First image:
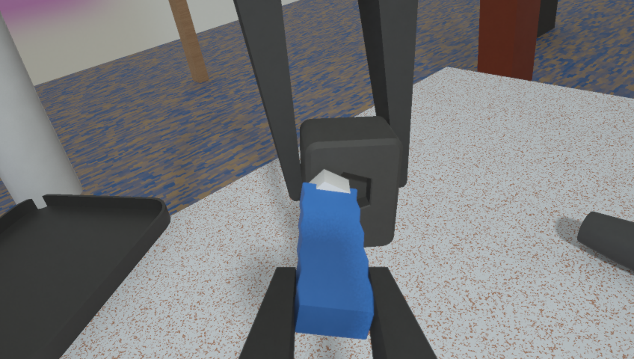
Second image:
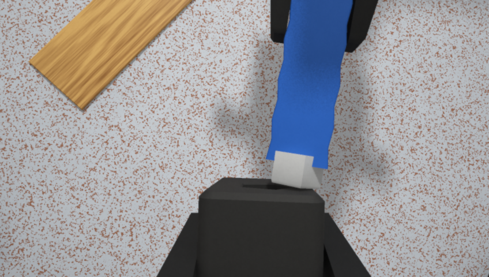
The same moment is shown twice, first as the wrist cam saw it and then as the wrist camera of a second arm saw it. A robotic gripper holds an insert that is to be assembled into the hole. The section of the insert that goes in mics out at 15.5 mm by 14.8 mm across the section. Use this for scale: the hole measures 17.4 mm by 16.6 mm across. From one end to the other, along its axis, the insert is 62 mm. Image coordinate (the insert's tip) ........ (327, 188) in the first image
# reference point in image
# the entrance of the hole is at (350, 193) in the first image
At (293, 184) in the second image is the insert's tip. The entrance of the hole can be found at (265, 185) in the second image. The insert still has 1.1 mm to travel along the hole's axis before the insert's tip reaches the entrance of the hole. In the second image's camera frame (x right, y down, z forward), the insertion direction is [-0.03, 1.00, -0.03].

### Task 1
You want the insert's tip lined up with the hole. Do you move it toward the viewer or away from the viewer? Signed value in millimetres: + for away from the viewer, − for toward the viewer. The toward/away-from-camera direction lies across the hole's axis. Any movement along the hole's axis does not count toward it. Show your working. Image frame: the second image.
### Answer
The second image: tip at (293, 184), hole at (265, 185)
The first image: tip at (327, 188), hole at (350, 193)
Let g be the gap along the axis, d the offset away from the second image's camera, and s the offset to the right in the second image
s ≈ 8.7 mm
In the second image it looks 0.7 mm out along the axis: 0.99 g + 0.11 d = 0.7
In the first image it looks -4.7 mm out along the axis: 0.54 g + 0.78 d - 0.32 s = -4.7
Solving: g = 1.1 mm, d = -3.2 mm
Answer: 3.2

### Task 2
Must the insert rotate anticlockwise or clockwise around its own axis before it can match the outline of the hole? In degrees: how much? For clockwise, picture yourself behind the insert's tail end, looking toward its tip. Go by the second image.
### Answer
anticlockwise, 8°

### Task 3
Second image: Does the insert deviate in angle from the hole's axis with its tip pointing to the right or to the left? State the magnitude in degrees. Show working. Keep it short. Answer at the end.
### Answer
Tip at (293, 184)
50 mm back along its center line: (317, 25)
If it were straight, that would be at (298, 24)
The difference has a component of 19.7 px to the right
At about 3.24 px/mm, that's 19.7 / 3.24 = 6.1 mm
Its tail end leans asin(6.1 / 50) = 7° that way, so its tip points to the left
Answer: left, 7°
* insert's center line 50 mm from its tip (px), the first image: (332, 286)
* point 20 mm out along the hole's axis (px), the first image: (362, 225)
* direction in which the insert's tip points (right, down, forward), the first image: [-0.01, -0.48, 0.88]
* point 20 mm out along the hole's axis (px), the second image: (267, 123)
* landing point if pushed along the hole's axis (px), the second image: (293, 188)
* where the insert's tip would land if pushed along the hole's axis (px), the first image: (327, 186)

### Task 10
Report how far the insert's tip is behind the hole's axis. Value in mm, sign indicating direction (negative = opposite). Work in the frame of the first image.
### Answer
-6.0

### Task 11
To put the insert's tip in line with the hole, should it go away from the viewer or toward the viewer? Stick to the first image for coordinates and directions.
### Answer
away

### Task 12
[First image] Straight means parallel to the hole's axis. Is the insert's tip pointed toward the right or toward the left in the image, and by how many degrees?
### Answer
Toward the right, 7°

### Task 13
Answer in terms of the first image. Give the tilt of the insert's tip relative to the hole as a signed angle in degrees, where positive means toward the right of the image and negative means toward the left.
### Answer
+7°
